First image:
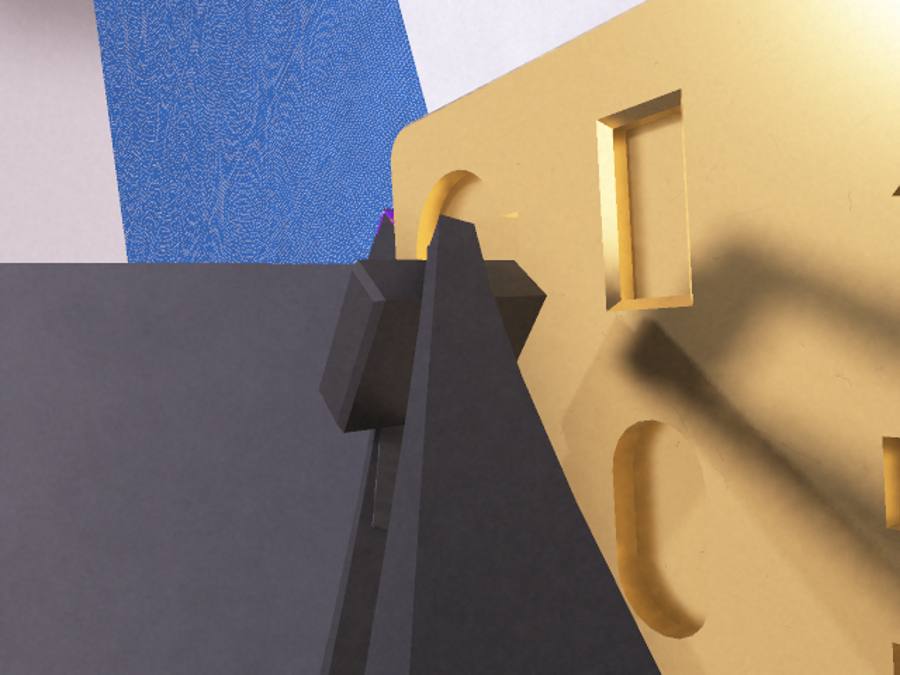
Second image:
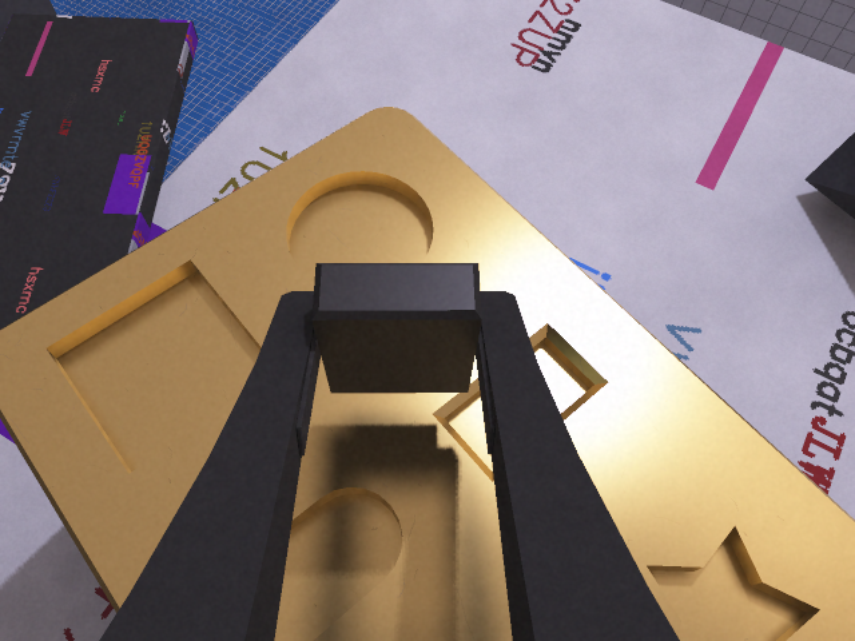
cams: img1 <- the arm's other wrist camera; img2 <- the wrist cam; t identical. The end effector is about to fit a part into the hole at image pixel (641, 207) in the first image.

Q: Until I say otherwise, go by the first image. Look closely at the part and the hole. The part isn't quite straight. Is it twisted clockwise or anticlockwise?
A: clockwise
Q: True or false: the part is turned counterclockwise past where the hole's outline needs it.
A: False
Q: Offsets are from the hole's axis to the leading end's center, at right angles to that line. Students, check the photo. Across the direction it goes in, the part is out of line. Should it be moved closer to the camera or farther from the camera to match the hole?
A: Closer
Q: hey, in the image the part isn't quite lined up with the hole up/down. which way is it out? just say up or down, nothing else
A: down
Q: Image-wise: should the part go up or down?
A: Up
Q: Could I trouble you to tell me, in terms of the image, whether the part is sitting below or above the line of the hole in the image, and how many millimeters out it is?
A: Below, 18.3 mm
